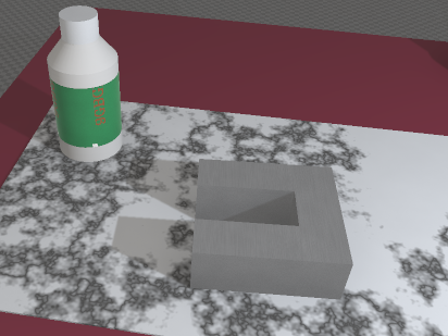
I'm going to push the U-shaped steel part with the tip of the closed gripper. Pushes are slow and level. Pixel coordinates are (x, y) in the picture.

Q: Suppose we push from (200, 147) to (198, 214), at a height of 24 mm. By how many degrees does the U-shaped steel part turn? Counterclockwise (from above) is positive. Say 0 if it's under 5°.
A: 34
